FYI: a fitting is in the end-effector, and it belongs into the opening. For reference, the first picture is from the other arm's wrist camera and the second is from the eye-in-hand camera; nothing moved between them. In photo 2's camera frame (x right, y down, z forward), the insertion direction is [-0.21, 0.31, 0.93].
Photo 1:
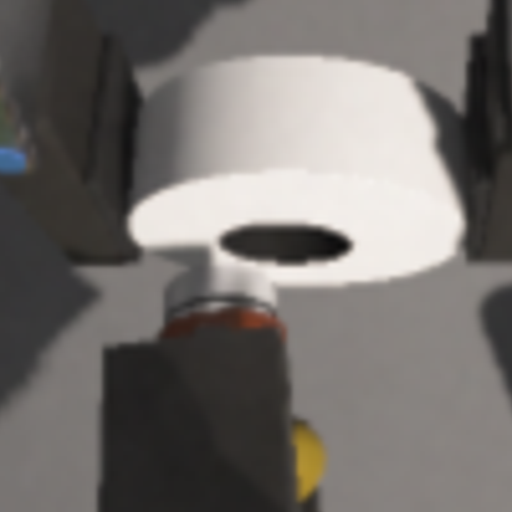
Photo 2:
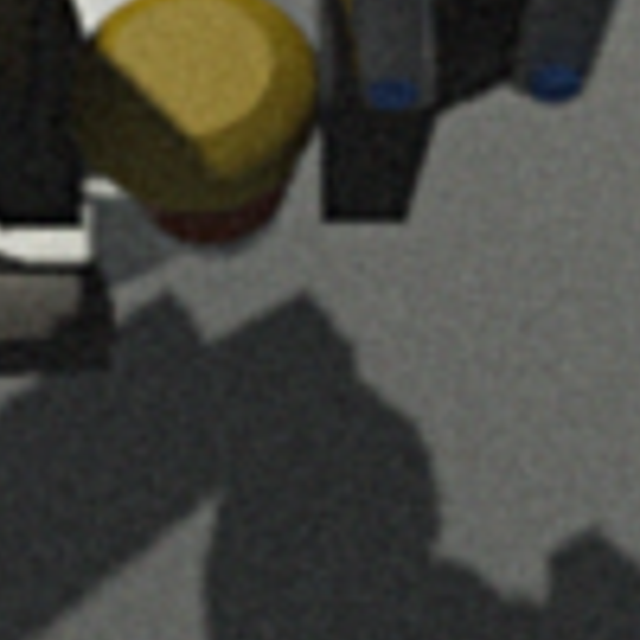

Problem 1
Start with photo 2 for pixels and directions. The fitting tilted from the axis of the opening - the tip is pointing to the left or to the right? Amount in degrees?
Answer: Right, 11 deg
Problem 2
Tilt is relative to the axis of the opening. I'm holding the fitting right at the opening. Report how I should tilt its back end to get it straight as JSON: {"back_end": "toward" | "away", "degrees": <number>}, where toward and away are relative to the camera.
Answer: {"back_end": "toward", "degrees": 6}
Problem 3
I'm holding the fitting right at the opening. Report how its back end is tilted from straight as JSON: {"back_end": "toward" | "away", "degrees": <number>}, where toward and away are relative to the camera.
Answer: {"back_end": "away", "degrees": 6}
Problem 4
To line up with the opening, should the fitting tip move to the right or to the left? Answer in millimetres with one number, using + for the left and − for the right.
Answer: 17.5
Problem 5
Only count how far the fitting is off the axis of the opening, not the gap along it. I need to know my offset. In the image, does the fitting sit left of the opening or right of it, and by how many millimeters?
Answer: Right of it, 17.5 mm
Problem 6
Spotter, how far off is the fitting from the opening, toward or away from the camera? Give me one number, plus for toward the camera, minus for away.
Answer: +10.7 mm
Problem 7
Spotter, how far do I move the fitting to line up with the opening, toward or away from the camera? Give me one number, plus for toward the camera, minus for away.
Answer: -10.7 mm
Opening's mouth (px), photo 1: (286, 244)
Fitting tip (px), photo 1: (219, 289)
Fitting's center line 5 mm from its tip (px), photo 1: (220, 317)
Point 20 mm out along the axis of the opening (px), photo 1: (281, 379)
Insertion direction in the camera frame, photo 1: [-0.01, -0.95, 0.31]
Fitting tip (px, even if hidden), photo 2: (217, 201)
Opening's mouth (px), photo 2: (97, 112)
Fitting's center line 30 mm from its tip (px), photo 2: (196, 90)
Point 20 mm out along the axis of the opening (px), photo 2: (99, 52)
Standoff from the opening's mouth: 1.9 mm
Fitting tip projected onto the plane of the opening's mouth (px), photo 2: (216, 205)
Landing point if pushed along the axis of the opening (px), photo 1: (220, 277)
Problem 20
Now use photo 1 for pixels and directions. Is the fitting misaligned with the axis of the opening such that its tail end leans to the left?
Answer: No
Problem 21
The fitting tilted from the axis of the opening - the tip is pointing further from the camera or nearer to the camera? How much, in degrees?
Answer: Further, 11 deg
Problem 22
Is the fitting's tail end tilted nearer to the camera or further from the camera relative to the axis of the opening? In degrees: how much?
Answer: Nearer, 11 deg
